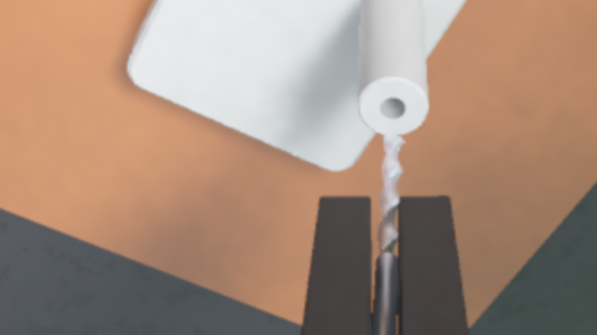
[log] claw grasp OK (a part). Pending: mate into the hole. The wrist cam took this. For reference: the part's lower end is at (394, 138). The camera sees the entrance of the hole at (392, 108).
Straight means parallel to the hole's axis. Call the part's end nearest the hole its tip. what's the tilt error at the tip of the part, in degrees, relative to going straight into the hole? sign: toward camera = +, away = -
-3.8°
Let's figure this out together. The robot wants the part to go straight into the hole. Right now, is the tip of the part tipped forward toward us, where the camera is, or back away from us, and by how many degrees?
Back away from us, 3.8 degrees.
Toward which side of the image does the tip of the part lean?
Right
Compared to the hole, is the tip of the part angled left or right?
Right.
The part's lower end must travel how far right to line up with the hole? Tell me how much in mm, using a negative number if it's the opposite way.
-0.1
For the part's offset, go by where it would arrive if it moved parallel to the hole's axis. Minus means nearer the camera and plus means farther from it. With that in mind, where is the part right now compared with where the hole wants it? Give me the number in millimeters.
+5.3 mm
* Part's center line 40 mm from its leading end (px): (385, 308)
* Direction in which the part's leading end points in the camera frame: [0.04, -0.63, 0.77]
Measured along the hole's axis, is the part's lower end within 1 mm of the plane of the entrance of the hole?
Yes
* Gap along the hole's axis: 0.2 mm
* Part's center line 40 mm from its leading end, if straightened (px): (396, 323)
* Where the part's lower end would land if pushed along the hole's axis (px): (394, 137)
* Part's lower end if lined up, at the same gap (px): (392, 109)
